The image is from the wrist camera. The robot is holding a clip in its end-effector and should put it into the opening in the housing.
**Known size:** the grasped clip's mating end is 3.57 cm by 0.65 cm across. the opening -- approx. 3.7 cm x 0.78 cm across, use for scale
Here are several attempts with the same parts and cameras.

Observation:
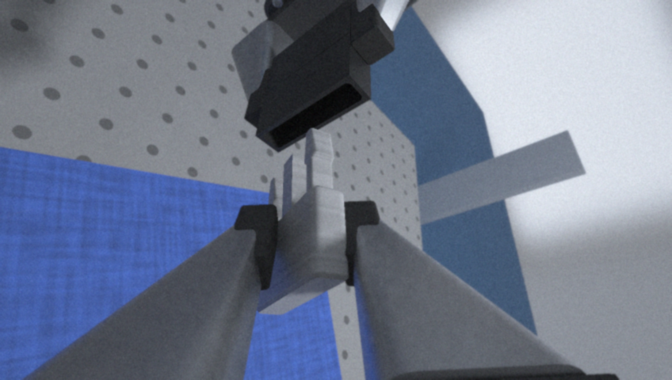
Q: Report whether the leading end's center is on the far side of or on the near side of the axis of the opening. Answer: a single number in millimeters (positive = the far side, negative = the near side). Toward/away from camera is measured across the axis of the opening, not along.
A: 7.9
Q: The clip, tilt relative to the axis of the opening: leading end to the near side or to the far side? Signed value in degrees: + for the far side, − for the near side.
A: -5
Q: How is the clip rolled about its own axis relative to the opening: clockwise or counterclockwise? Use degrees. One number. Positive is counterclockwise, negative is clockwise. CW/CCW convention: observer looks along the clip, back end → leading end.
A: 21
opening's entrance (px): [309, 118]
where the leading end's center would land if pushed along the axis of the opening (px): [300, 135]
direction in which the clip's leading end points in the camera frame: [-0.04, -0.86, 0.51]
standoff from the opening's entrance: 11.1 mm

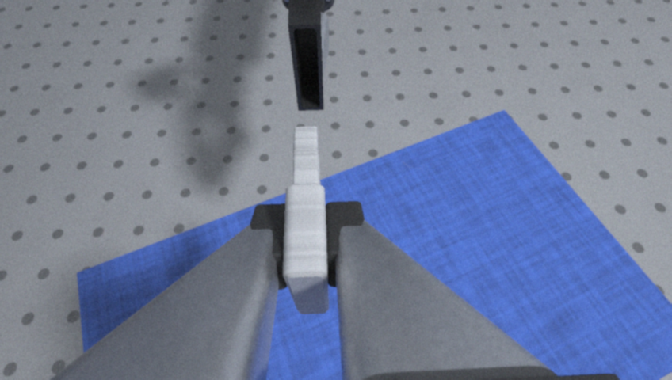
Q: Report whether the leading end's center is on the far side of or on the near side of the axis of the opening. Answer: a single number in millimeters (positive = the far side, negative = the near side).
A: 0.0
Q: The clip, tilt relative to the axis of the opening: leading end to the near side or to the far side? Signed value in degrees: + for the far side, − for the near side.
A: 0
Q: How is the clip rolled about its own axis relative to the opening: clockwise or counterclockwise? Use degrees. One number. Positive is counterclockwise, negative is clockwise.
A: 0
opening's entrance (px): [308, 73]
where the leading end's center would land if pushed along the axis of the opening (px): [308, 73]
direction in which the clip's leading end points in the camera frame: [-0.04, -0.86, 0.51]
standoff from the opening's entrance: 39.5 mm

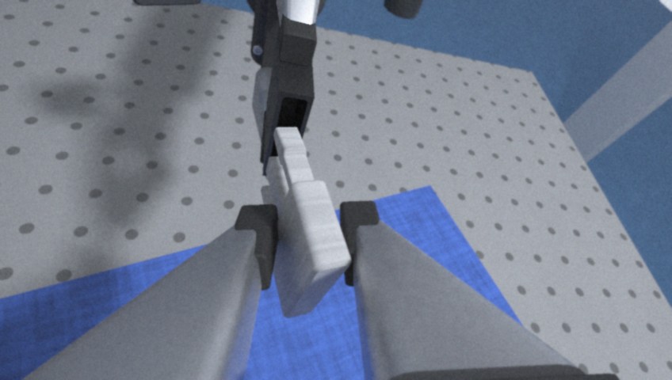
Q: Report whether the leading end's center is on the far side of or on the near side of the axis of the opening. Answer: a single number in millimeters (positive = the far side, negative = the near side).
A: -1.8
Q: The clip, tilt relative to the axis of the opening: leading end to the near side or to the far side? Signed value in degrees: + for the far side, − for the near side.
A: -5
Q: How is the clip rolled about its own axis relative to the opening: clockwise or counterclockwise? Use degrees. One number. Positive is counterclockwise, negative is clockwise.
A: 0
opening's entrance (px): [285, 141]
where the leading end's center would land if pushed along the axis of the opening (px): [278, 136]
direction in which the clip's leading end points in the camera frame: [-0.30, -0.83, 0.48]
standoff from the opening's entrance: 11.3 mm

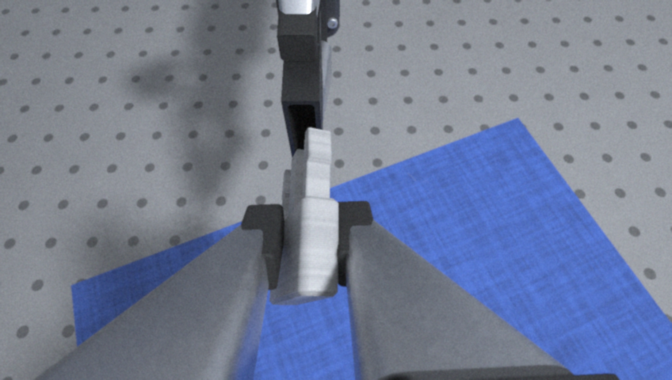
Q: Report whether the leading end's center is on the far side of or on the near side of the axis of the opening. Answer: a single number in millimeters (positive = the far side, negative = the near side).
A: -3.8
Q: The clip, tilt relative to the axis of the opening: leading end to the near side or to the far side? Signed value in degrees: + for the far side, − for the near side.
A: -5
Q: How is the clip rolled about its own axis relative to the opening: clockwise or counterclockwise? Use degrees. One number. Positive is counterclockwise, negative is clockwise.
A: -19
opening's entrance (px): [305, 141]
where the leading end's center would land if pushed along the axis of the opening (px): [305, 134]
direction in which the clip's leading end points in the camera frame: [0.01, -0.93, 0.36]
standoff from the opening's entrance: 7.5 mm

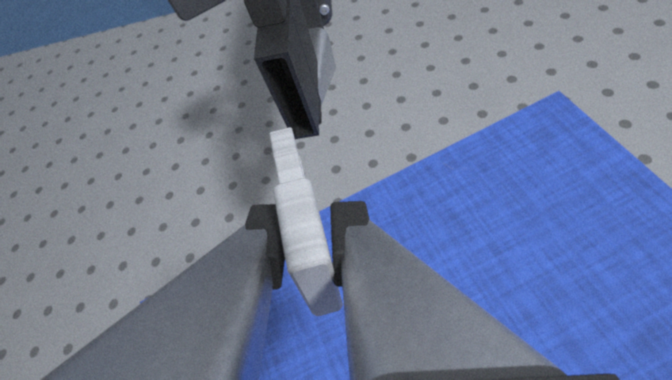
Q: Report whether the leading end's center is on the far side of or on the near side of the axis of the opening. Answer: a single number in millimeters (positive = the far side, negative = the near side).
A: 2.6
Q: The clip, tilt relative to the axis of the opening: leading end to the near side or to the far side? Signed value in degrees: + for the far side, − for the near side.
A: 5
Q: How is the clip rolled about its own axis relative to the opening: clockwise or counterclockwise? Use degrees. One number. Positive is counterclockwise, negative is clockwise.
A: -6
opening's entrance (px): [290, 102]
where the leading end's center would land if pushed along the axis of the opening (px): [292, 107]
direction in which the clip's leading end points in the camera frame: [-0.24, -0.80, 0.55]
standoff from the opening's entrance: 24.5 mm

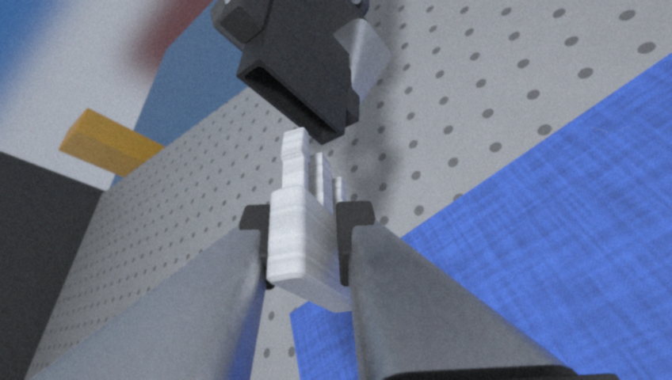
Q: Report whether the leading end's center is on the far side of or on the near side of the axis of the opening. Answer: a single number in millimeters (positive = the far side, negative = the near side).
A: 4.3
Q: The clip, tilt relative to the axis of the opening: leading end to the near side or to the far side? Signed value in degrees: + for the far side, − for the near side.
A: 0
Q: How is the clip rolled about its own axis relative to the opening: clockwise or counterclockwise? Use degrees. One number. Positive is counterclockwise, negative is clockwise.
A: -16
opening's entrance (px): [294, 107]
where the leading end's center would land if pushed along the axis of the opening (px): [321, 120]
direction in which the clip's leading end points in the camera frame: [-0.04, -0.86, 0.51]
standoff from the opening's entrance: 16.4 mm

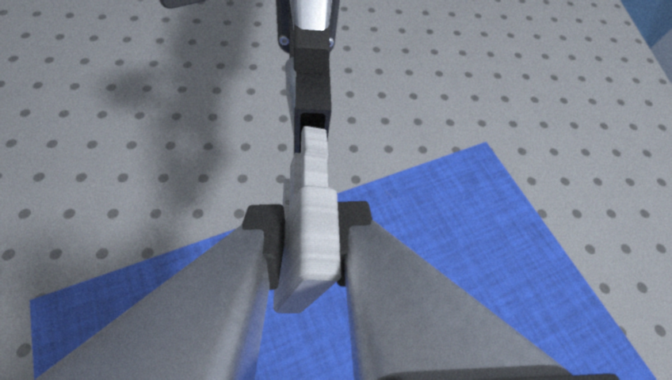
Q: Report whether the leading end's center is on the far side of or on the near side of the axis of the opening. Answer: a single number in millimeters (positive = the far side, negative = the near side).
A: -6.4
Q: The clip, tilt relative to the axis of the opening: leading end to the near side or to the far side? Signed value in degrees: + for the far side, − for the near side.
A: 0
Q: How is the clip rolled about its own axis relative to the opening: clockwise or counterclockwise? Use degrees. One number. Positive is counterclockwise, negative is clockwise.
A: -12
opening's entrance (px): [310, 149]
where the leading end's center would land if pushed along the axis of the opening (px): [302, 137]
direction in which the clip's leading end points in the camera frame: [-0.04, -0.87, 0.49]
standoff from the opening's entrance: 8.6 mm

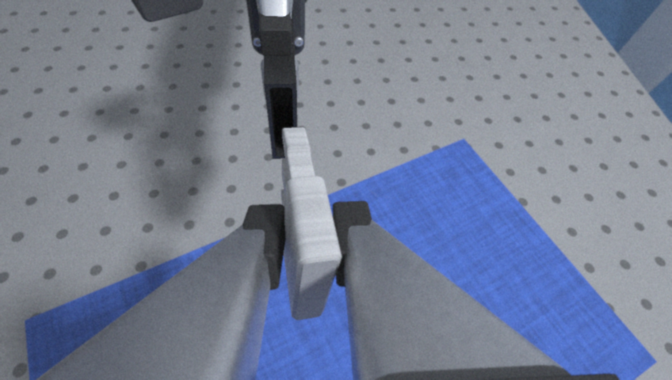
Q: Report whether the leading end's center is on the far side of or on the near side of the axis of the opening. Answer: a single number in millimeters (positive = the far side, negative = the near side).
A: -8.6
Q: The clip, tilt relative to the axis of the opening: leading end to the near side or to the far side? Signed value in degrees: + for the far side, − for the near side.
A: 3
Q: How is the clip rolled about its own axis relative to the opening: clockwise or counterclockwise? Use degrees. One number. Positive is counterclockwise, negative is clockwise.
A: -4
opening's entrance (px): [283, 125]
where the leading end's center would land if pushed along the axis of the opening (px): [288, 108]
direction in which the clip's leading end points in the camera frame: [-0.20, -0.79, 0.57]
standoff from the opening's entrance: 25.1 mm
